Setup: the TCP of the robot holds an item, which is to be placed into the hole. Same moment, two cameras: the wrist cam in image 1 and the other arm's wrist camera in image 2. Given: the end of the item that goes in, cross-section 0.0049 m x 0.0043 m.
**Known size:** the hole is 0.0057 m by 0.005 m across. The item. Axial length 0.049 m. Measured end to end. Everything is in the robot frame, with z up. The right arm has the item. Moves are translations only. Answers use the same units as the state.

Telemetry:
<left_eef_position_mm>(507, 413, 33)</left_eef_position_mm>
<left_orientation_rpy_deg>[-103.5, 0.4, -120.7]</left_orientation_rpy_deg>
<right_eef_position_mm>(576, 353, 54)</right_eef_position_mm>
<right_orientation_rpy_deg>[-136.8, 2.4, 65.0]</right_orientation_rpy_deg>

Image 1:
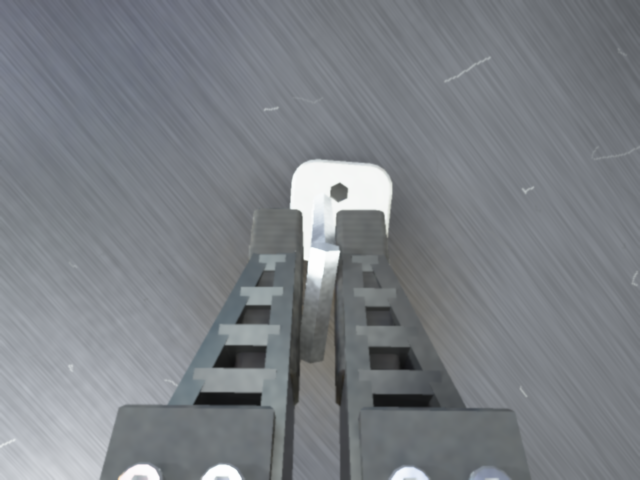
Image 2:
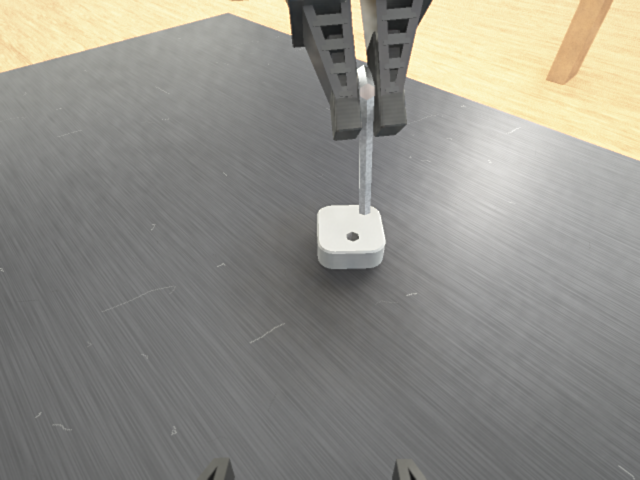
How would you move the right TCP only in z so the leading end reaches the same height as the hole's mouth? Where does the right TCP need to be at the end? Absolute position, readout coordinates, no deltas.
(576, 353, 43)
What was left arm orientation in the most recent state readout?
[-103.5, 0.4, -120.7]
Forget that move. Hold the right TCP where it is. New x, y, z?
(576, 353, 54)
